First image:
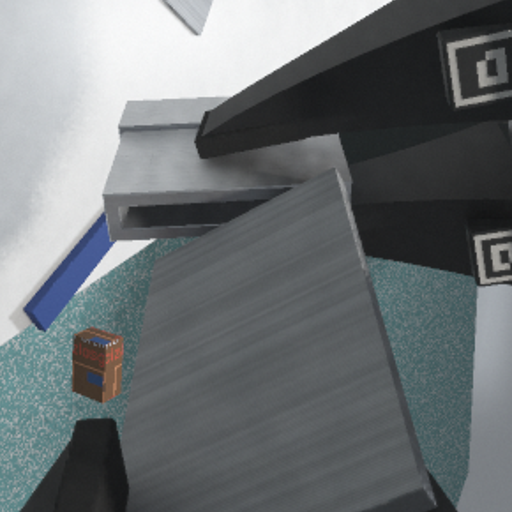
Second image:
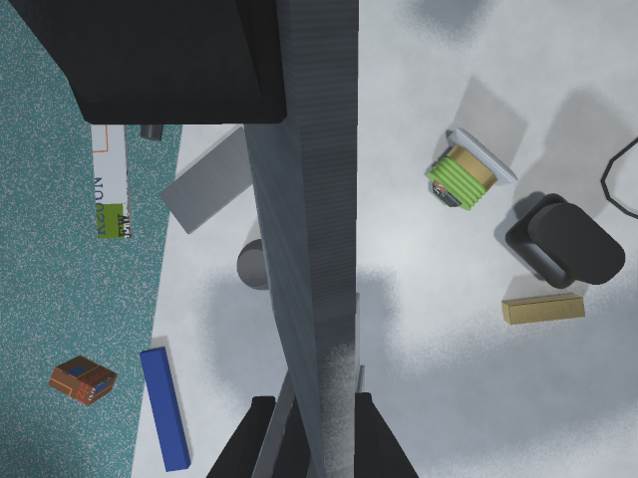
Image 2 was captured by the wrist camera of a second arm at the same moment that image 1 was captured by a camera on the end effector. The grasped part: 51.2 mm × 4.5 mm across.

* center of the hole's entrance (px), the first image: (229, 213)
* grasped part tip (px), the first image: (246, 221)
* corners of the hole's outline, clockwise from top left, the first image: (119, 207), (337, 196), (336, 218), (122, 229)
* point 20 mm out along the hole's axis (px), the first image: (228, 263)
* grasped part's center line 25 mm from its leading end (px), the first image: (247, 286)
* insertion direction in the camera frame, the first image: [-0.03, -0.45, 0.89]
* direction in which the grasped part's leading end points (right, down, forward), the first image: [-0.02, -0.44, 0.90]
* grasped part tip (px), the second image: (303, 385)
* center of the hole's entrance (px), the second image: (314, 374)
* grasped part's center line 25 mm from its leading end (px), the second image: (294, 302)
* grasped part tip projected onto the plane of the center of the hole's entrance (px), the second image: (303, 389)
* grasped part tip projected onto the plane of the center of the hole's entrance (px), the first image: (246, 217)
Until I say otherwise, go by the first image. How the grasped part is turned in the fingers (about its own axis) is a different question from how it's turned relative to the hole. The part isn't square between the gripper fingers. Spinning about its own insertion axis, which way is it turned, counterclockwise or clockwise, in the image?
counterclockwise
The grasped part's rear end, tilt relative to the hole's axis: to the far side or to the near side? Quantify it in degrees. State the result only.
near side, 1°
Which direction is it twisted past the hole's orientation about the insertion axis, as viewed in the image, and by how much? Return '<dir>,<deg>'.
counterclockwise,28
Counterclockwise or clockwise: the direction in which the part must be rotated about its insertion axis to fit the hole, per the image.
clockwise
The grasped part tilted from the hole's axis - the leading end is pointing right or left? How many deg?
0°
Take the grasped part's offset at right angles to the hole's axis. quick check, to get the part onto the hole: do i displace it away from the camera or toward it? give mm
toward the camera, 1 mm
